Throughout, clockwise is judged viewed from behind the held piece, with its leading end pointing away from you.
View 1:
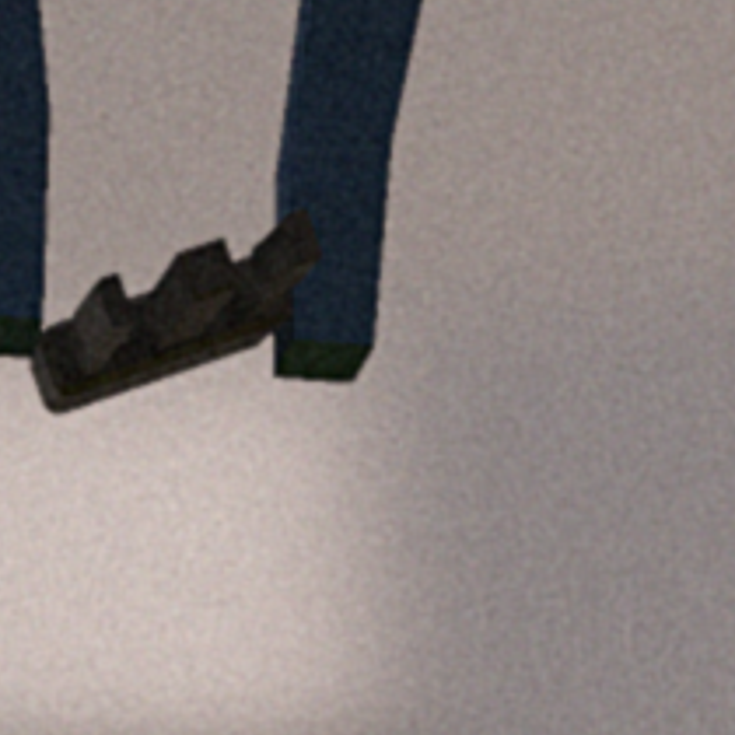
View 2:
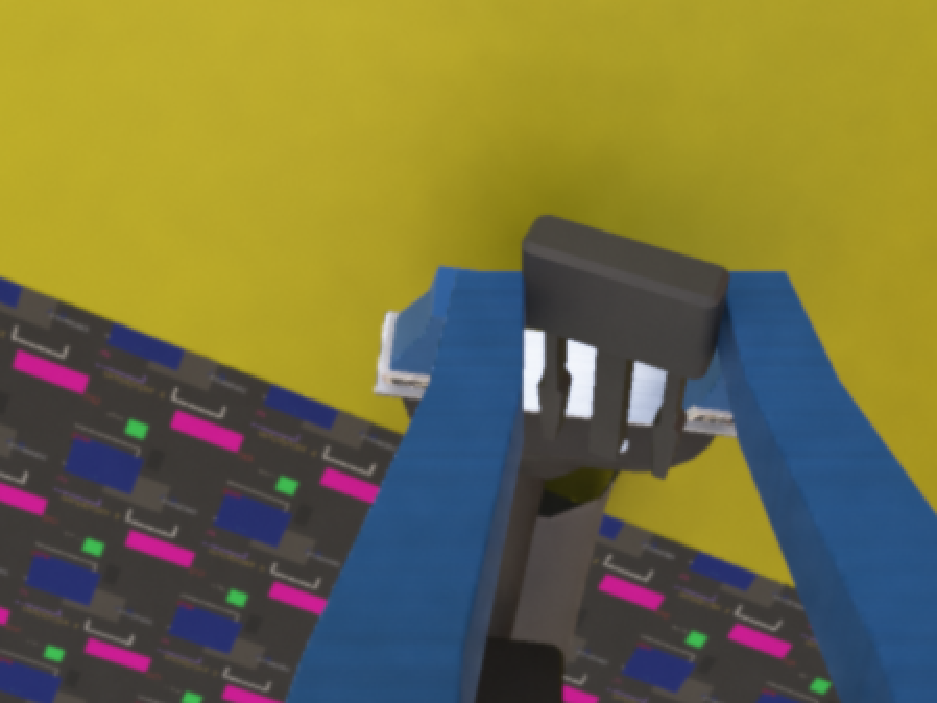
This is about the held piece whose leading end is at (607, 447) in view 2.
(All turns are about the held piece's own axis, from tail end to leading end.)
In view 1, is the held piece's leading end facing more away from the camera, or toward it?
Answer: toward
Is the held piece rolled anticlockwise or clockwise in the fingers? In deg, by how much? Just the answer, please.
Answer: clockwise, 23°
